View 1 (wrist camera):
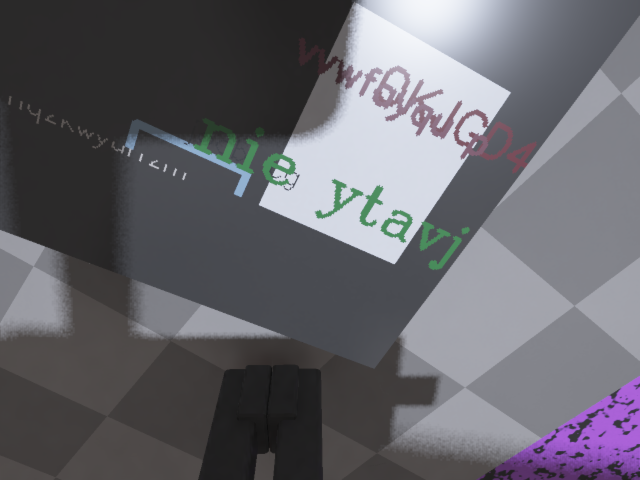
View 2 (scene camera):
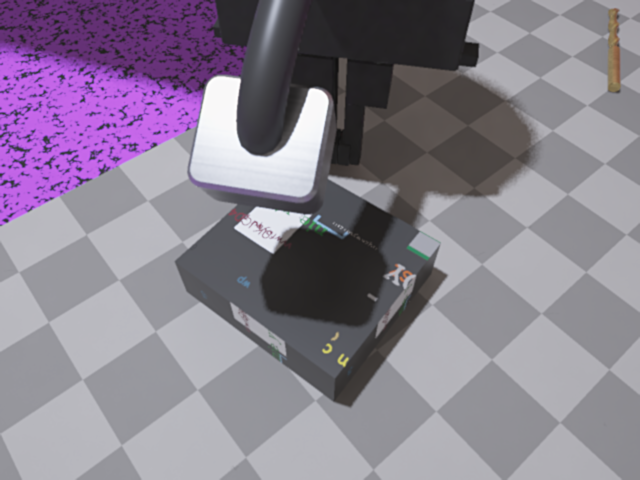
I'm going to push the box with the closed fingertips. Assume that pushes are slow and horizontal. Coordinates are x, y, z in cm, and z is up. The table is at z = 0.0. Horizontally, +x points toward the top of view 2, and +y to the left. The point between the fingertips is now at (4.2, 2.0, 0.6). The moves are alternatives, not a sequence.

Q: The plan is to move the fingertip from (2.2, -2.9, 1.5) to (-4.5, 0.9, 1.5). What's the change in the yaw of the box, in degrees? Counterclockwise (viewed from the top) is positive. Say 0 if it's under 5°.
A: -27

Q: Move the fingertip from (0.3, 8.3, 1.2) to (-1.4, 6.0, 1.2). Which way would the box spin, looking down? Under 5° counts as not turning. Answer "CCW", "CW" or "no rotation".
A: no rotation

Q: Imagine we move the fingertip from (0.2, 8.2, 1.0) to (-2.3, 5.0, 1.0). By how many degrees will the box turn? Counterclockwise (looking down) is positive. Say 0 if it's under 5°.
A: 0

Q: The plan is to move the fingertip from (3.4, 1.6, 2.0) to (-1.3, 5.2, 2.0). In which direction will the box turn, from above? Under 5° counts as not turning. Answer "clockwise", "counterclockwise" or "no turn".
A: counterclockwise

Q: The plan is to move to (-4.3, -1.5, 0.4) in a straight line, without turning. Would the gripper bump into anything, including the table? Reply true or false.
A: true

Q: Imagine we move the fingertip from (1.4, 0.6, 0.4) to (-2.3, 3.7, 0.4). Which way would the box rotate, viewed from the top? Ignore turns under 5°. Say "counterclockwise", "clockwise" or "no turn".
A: counterclockwise
